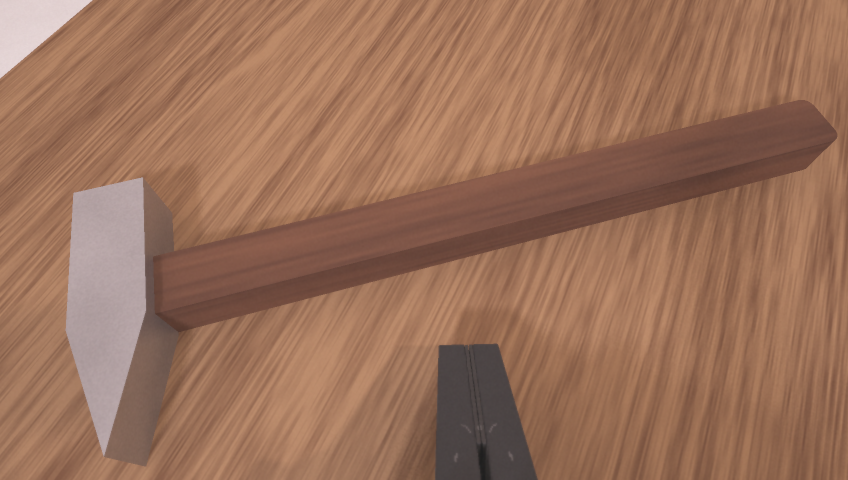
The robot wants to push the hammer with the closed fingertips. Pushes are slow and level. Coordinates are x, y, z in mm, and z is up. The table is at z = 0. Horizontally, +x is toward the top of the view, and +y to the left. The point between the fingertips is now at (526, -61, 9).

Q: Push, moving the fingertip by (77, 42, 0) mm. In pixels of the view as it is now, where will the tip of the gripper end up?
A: (337, 153)

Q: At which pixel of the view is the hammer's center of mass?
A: (189, 278)

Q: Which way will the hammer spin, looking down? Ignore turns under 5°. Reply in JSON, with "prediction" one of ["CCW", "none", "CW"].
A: {"prediction": "CCW"}
